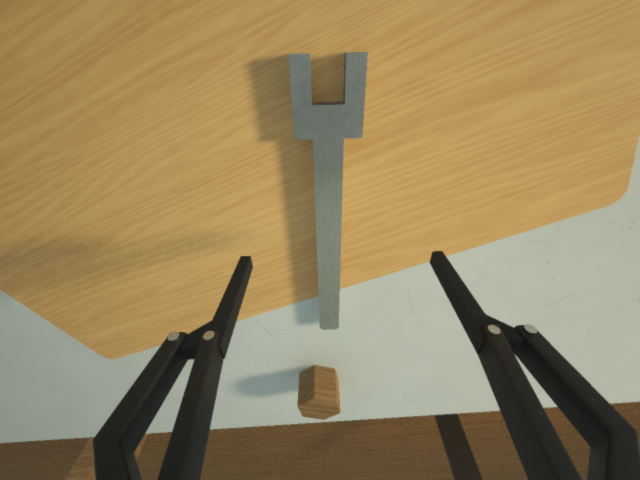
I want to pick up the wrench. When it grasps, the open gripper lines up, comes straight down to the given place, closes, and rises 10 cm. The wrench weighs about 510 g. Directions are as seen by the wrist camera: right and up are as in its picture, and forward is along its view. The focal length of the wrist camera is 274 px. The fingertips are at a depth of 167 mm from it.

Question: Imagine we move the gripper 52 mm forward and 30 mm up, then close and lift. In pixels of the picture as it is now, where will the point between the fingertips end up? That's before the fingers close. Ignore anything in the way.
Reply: (336, 217)

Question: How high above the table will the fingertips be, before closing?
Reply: 5 mm

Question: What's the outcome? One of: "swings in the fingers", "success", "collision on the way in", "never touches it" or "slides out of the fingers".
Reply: success

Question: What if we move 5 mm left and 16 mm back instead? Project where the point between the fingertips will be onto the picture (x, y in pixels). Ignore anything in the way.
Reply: (334, 261)

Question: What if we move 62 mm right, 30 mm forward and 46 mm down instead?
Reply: (423, 320)

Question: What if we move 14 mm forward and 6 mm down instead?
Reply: (339, 267)

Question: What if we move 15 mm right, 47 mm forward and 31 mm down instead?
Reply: (355, 294)
